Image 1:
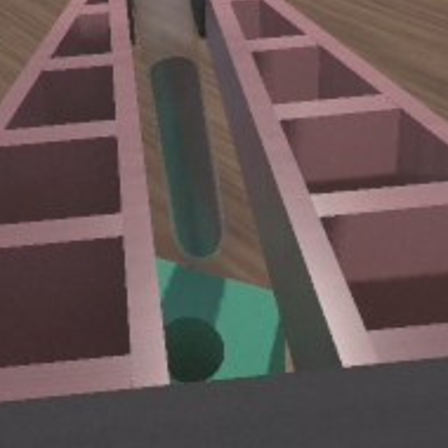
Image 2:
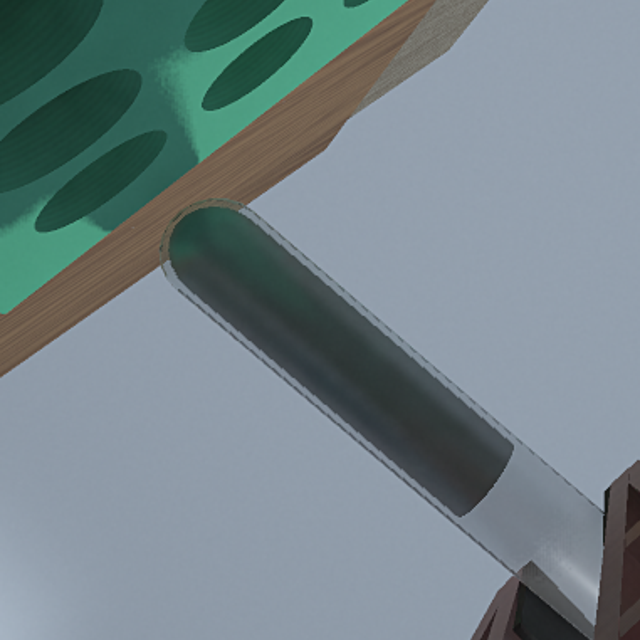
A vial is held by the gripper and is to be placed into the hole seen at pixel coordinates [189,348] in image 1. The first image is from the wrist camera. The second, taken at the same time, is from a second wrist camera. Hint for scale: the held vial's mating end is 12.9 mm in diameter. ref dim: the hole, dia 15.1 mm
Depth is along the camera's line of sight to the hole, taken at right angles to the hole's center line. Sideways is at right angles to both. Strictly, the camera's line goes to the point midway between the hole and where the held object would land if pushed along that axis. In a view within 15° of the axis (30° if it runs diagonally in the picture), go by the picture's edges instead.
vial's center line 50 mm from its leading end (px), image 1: [174, 74]
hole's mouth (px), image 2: [103, 180]

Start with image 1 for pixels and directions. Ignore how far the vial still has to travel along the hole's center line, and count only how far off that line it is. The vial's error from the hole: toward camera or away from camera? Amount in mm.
Away from camera, 22.2 mm.

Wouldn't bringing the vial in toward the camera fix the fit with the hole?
Yes
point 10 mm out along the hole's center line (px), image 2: [171, 252]

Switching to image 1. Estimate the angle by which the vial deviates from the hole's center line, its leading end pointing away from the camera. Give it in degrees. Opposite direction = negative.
-4

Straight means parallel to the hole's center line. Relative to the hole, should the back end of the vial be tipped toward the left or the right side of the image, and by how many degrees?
Toward the right side, 5 degrees

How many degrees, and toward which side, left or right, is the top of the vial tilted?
5 degrees, left
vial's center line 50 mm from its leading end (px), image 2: [478, 473]

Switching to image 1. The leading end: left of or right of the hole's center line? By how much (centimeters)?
right, 0.41 cm
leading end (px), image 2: [176, 216]
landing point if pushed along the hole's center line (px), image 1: [202, 262]
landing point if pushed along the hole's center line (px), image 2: [160, 199]
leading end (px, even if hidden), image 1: [202, 253]
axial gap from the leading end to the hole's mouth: 0.29 cm
